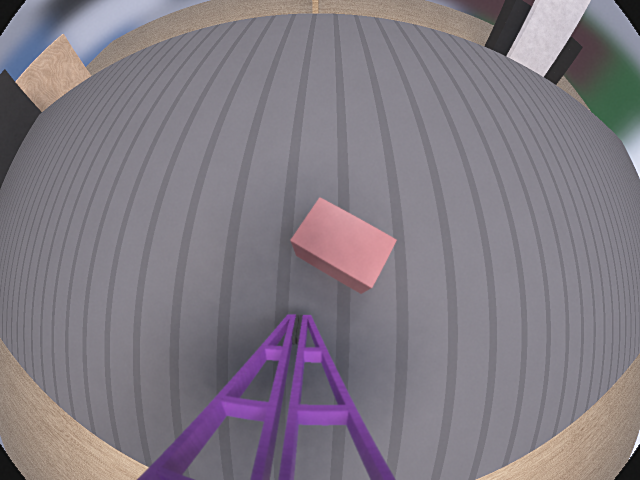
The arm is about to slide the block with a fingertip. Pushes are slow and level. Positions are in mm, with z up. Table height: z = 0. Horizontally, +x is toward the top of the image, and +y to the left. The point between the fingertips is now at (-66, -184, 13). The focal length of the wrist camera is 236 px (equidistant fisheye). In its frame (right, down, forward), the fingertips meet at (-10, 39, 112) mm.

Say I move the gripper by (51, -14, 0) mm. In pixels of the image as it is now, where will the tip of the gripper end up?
(327, 223)

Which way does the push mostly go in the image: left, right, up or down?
up

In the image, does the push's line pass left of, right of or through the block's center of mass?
Left of it

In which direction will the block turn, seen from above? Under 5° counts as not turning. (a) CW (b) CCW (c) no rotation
a

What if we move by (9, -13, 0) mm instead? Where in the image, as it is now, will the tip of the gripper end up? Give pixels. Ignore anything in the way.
(325, 300)
